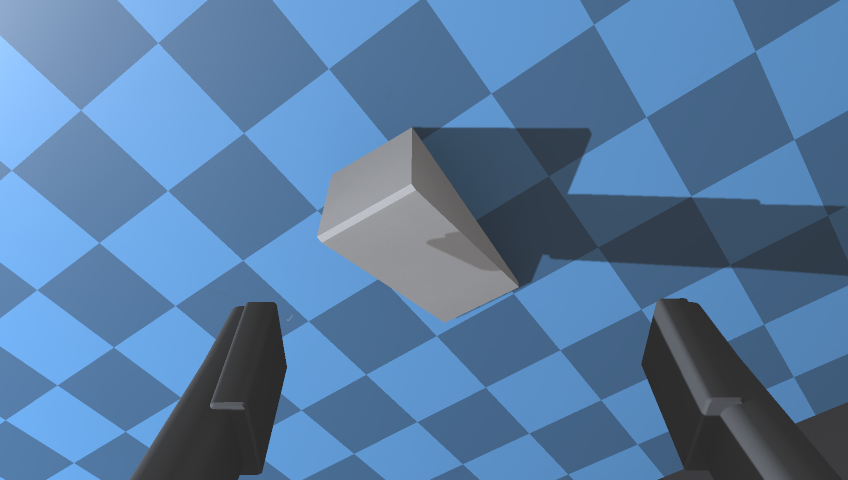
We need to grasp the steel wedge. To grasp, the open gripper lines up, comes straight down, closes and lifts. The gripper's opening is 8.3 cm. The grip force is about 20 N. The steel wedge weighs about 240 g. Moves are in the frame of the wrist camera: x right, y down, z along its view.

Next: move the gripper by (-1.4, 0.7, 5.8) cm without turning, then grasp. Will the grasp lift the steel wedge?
No.
